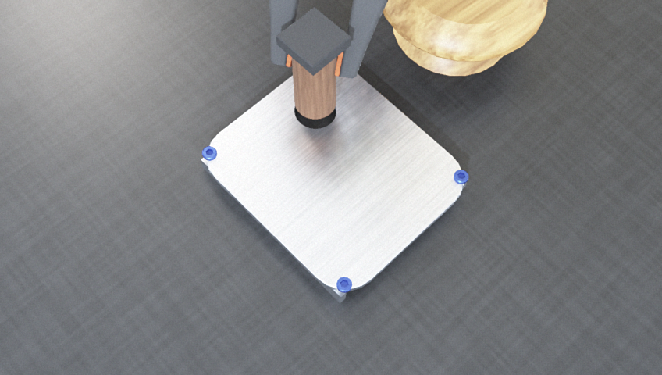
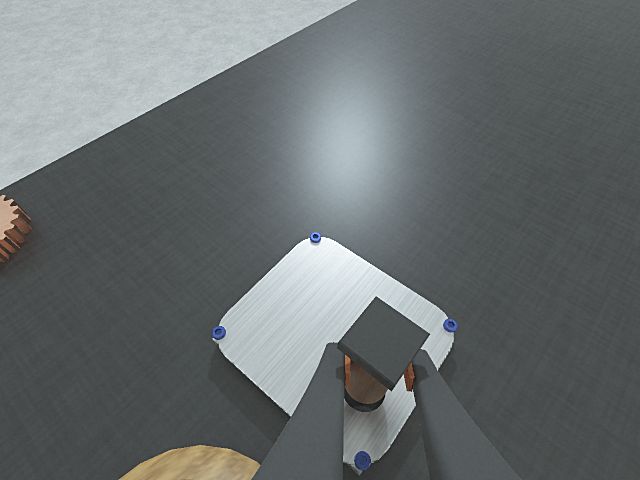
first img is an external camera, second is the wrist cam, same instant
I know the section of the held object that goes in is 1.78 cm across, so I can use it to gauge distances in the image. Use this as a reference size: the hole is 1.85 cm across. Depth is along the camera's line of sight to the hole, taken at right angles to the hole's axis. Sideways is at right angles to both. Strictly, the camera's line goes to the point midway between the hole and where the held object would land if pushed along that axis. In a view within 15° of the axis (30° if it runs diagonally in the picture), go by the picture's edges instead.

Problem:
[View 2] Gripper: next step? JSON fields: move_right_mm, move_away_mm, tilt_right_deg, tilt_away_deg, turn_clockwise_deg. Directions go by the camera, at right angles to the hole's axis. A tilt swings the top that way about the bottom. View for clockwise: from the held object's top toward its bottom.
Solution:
{"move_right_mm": 0.2, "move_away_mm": -0.8, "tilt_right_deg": -2, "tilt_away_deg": 0, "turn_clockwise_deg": 0}
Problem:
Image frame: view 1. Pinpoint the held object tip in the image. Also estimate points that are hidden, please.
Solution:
(315, 103)
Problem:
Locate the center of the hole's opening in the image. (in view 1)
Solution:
(315, 110)
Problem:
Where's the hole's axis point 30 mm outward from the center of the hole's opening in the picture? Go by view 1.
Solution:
(317, 71)
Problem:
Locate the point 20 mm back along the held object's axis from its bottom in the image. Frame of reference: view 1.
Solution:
(314, 76)
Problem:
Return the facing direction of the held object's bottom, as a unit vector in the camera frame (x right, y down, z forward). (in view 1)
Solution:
[0.00, 0.46, 0.89]
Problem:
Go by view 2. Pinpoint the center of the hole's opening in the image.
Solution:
(363, 388)
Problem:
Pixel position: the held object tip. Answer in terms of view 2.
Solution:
(365, 381)
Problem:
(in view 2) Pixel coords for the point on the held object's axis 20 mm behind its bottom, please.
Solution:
(372, 365)
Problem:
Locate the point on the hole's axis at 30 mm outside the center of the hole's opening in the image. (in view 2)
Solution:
(370, 365)
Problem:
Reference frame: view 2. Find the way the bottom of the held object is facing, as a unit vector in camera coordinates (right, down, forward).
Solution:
[-0.03, 0.58, 0.81]
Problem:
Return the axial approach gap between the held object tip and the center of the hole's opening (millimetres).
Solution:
7.3
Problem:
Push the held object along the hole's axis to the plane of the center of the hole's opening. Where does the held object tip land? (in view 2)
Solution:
(363, 386)
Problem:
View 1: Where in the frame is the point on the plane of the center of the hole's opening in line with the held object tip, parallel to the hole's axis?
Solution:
(315, 112)
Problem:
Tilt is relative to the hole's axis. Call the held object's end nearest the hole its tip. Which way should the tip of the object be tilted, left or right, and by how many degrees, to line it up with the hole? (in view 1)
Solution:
Left, 2 degrees
